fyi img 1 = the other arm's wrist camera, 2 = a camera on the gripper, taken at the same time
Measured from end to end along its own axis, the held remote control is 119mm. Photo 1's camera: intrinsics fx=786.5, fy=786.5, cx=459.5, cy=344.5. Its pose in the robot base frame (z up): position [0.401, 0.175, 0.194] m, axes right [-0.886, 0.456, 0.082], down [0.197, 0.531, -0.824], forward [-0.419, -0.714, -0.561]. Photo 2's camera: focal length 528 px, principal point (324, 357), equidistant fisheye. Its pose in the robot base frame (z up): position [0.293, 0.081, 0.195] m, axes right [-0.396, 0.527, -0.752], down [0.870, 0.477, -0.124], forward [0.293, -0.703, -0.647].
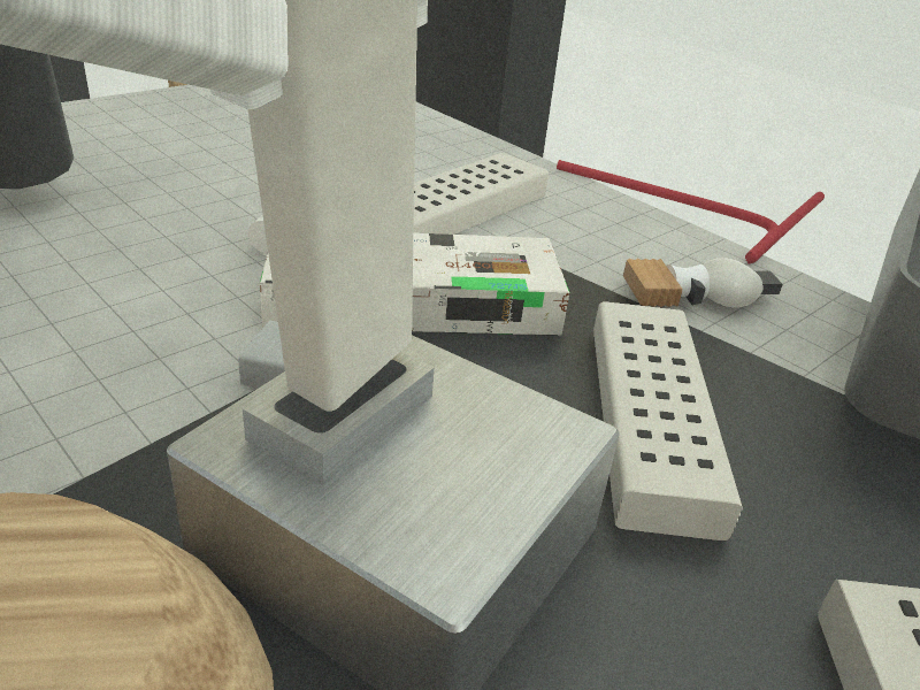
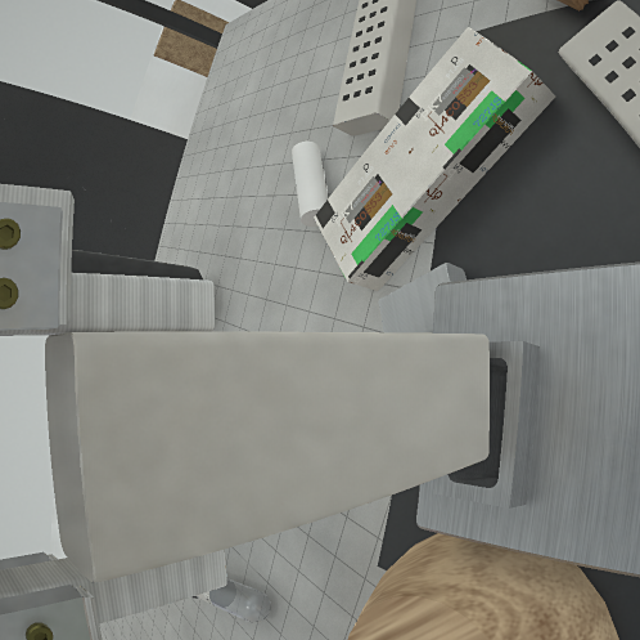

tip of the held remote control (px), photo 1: (351, 361)
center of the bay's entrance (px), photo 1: (343, 386)
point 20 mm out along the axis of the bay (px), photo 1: (343, 328)
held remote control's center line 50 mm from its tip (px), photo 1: (343, 219)
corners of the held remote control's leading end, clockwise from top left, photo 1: (283, 386), (369, 314), (415, 338), (331, 414)
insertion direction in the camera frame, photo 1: [-0.08, 0.82, 0.56]
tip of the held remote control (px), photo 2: (464, 396)
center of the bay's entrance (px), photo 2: (477, 421)
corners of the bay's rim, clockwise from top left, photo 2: (457, 358), (508, 357), (497, 489), (446, 480)
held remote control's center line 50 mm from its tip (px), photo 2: (358, 415)
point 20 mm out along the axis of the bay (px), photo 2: (439, 419)
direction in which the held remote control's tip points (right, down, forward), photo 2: [0.71, -0.03, 0.70]
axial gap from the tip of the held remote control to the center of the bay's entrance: 4 mm
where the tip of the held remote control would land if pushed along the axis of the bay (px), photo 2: (470, 397)
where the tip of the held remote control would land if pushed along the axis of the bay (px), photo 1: (351, 371)

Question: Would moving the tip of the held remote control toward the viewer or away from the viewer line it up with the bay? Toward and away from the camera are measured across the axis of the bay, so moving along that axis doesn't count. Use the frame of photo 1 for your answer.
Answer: toward

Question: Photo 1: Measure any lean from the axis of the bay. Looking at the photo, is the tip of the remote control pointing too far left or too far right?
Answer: It's pointing too far right.

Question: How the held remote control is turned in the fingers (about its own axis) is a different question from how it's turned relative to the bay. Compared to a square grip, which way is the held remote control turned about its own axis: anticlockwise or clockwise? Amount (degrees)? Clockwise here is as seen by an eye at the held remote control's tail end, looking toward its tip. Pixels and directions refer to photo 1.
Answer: 0 degrees

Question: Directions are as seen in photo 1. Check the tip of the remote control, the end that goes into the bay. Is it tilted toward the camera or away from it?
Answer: Away from it

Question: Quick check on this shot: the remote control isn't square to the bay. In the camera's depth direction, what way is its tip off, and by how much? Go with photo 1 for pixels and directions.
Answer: Away from the camera, 9°
